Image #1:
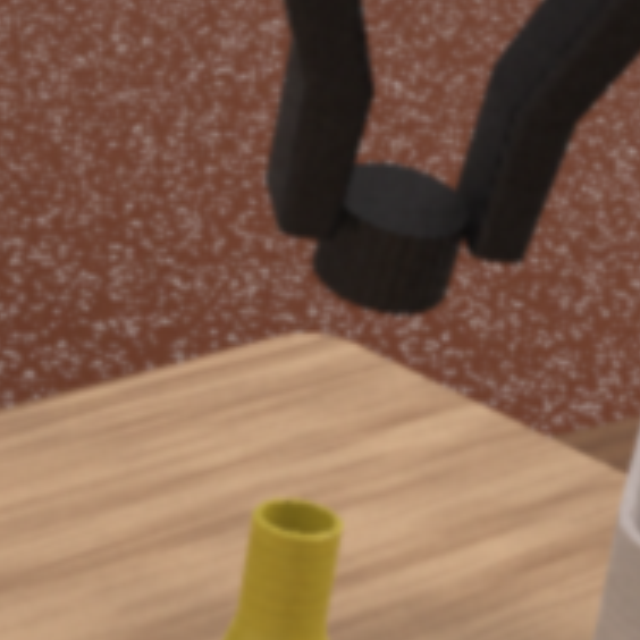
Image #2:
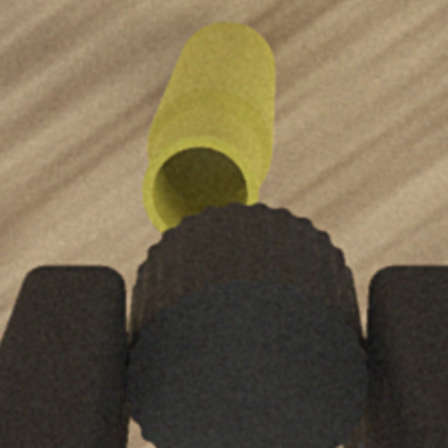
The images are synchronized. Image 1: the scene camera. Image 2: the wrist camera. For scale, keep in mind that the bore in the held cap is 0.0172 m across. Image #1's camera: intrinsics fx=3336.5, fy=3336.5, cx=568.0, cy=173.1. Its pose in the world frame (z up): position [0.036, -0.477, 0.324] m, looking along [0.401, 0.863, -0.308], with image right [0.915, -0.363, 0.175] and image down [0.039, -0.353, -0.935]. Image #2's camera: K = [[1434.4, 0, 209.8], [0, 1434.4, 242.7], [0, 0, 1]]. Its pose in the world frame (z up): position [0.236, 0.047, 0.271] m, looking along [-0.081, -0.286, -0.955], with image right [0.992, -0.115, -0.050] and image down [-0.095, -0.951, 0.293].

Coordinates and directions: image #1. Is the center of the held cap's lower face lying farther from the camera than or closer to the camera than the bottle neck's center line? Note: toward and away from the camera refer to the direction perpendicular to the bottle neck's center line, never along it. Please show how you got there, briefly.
Image #1: leading end at (379, 276), bottle neck at (298, 517)
Image #2: leading end at (243, 301), bottle neck at (199, 193)
Let g be the gap along the axis, d the offset away from image #1's camera, and s the offset to the right in image #1
s ≈ 6.6 mm
In image #1 it looks 40.8 mm out along the axis: 0.91 g + 0.42 d = 40.8
In image #2 it looks 9.7 mm out along the axis: 0.27 g - 0.96 d + 0.05 s = 9.7
Solving: g = 43.7 mm, d = 2.5 mm
Answer: Farther
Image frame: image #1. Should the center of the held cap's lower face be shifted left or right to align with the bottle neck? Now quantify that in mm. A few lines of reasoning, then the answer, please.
Leading end at (379, 276), bottle neck at (298, 517)
Gap along the axis ≈ 43.8 mm
Pushed straight on, it lands at (337, 518)
Its miss has a component of 39.2 px right
Scale that way ≈ 5.99 px/mm
Offset = 39.2 / 5.99 = 6.5 mm
Answer: Left, 6.5 mm
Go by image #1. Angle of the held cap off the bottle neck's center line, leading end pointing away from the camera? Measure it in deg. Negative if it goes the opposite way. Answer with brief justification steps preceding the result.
Leading end at (379, 276)
10 mm back along its center line: (394, 225)
If it were straight, that would be at (388, 219)
The difference has a component of 3.6 px closer to the camera
At about 2.04 px/mm, that's 3.6 / 2.04 = 1.8 mm
Its tail end leans asin(1.8 / 10) = 10° that way, so its leading end points farther from the camera
Answer: 10
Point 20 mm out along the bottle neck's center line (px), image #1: (316, 408)
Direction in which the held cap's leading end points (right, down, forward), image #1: [-0.27, 0.84, 0.47]
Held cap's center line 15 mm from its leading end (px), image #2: (247, 385)
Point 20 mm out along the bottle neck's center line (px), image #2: (190, 237)
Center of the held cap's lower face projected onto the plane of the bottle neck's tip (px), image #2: (253, 190)
